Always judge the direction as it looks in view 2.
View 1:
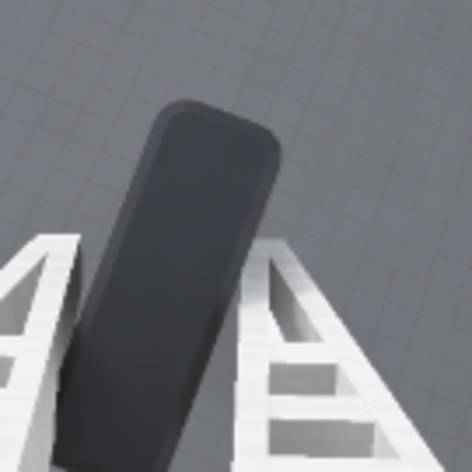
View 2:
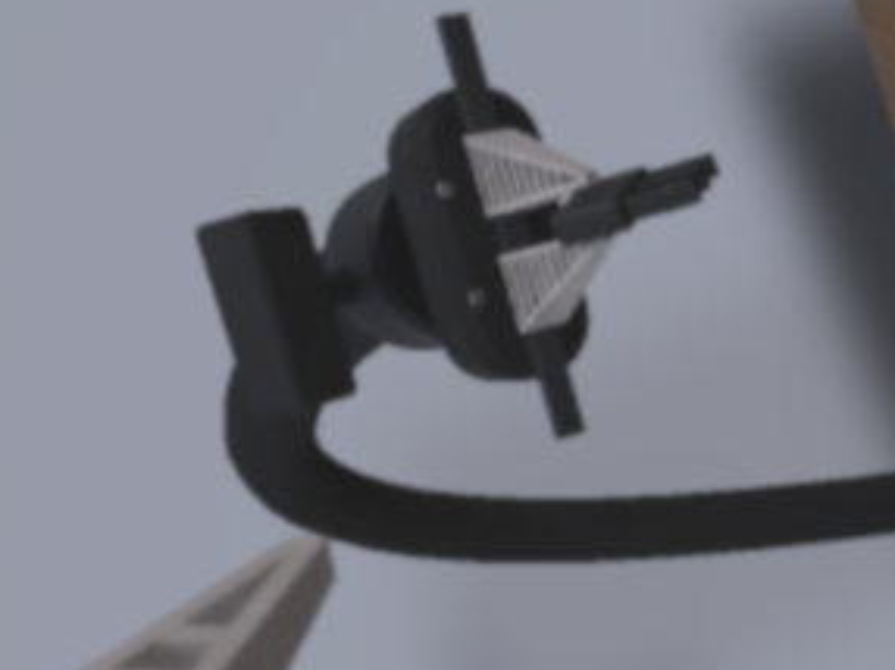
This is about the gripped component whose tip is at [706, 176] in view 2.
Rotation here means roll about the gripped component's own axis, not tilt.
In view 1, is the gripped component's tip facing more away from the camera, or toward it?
Away
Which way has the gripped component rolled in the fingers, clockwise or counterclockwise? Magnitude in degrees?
Counterclockwise, 19°
